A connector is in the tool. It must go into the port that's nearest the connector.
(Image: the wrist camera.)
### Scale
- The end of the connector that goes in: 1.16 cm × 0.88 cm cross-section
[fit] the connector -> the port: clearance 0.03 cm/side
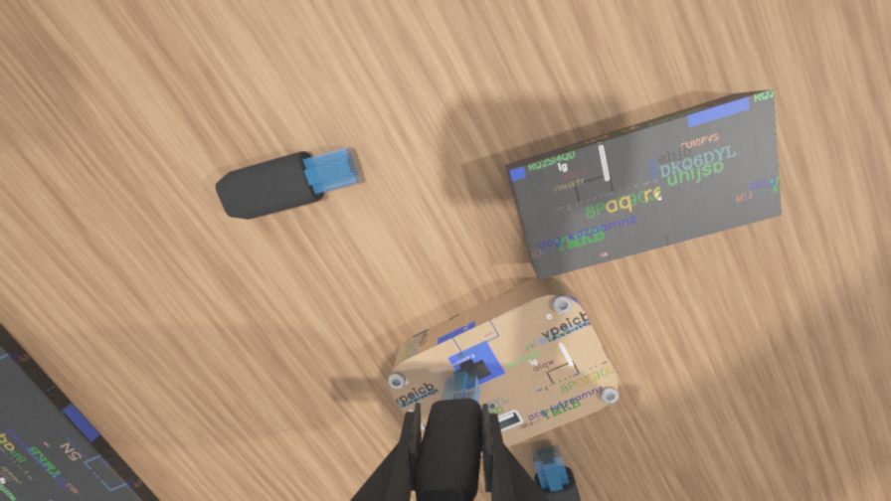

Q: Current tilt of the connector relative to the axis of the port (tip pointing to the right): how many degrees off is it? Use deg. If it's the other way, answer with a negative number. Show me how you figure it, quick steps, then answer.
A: Tip at (463, 383)
30 mm back along its center line: (450, 450)
If it were straight, that would be at (462, 448)
The difference has a component of 11.7 px to the left
At about 3.41 px/mm, that's 11.7 / 3.41 = 3.4 mm
Its rear end leans asin(3.4 / 30) = 7° that way, so its tip points to the right
Final answer: 7
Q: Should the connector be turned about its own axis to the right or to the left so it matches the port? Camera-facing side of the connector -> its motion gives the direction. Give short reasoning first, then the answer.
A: Across its tip, its midline runs from (447, 385) to (478, 382)
Matched to the port, that would run from (449, 388) to (477, 378)
So it's rolled about 16° to the right
Final answer: left
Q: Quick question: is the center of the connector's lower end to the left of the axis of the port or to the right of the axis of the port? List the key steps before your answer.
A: Tip at (463, 383), port at (472, 373)
Gap along the axis ≈ 0.8 mm
Pushed straight in, it lands at (463, 382)
Its miss has a component of 9.2 px to the left
Scale that way ≈ 2.74 px/mm
Offset = 9.2 / 2.74 = 3.4 mm
Final answer: left
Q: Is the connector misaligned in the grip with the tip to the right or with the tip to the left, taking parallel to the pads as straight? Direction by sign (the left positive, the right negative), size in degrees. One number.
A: -8
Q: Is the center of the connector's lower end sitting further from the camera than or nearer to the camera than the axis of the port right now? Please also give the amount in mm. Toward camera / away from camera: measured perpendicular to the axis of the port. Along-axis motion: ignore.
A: further, 3.9 mm
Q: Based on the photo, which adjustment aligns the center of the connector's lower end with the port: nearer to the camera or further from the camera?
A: nearer
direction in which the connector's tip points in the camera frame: [0.16, -0.34, 0.93]
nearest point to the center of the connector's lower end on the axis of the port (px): (472, 374)
